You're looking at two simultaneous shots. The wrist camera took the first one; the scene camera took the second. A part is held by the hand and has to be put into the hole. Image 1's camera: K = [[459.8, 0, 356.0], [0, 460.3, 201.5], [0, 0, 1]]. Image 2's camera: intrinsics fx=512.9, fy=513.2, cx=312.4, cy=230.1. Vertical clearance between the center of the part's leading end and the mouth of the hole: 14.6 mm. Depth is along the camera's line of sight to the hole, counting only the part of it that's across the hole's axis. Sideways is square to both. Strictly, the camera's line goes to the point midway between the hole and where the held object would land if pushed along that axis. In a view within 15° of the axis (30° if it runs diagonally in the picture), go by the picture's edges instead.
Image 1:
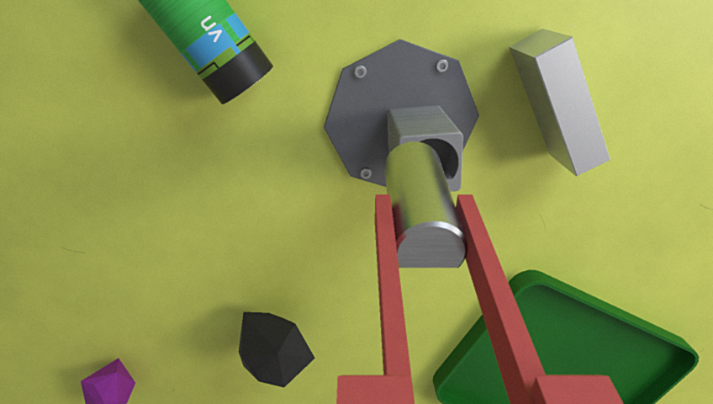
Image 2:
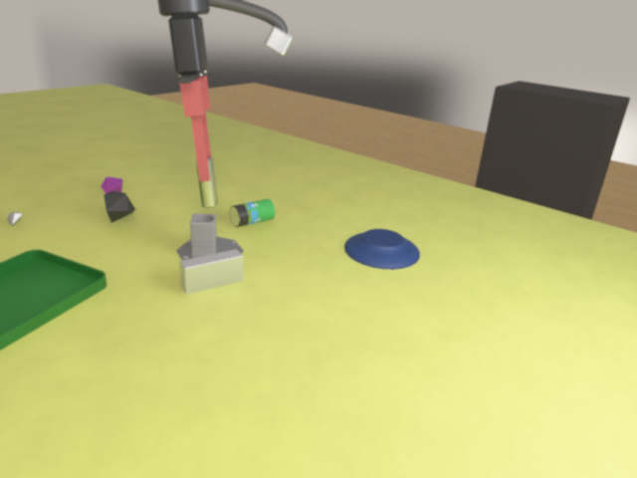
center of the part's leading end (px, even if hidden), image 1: [412, 165]
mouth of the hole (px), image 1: [430, 165]
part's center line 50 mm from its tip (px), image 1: [426, 232]
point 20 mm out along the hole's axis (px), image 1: [439, 182]
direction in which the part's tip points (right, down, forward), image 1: [0.00, -0.54, 0.84]
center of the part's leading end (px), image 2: [208, 204]
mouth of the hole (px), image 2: [203, 218]
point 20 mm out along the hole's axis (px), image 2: [202, 204]
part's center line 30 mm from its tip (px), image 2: [205, 182]
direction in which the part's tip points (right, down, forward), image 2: [0.05, 0.92, 0.38]
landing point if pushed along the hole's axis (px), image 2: [209, 214]
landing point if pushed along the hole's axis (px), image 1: [407, 154]
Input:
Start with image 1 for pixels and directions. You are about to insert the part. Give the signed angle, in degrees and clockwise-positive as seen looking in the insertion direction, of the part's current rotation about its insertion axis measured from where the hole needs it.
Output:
+3°
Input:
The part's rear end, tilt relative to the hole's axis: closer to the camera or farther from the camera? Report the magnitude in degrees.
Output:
farther, 4 degrees
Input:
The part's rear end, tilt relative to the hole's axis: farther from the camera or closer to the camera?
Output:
farther
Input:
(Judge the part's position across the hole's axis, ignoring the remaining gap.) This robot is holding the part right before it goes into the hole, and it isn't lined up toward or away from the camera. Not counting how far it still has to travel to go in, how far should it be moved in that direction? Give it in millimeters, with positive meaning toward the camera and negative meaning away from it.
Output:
-10.5 mm
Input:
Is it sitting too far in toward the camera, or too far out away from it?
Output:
Too far in toward the camera
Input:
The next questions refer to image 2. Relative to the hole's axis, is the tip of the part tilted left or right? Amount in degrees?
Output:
right, 5 degrees
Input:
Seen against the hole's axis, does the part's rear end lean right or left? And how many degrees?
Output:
left, 5 degrees
